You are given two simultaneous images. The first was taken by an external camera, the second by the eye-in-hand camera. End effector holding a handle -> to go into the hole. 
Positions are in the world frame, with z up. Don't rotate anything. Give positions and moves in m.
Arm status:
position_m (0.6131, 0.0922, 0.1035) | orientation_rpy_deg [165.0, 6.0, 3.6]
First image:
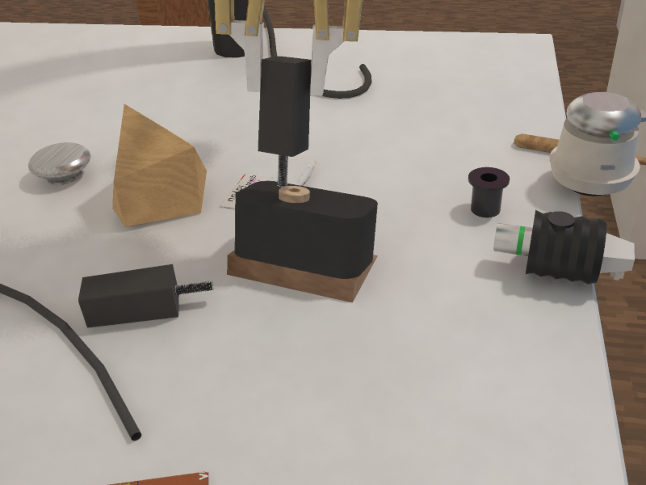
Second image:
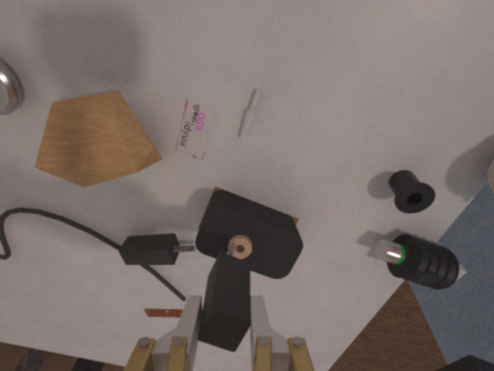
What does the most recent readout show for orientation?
[165.0, 6.0, 3.6]
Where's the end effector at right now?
(0.6131, 0.0922, 0.1035)
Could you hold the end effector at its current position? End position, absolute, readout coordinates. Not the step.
(0.6131, 0.0922, 0.1035)
